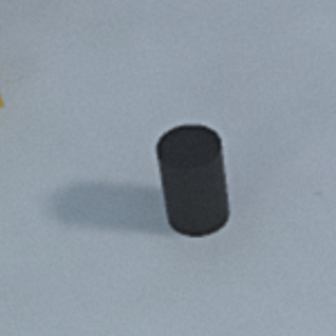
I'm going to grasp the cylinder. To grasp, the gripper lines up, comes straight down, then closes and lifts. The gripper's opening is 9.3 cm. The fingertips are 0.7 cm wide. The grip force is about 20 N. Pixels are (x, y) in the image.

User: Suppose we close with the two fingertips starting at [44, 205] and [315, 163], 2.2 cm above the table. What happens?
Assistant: It's held firmly, and lifts cleanly.
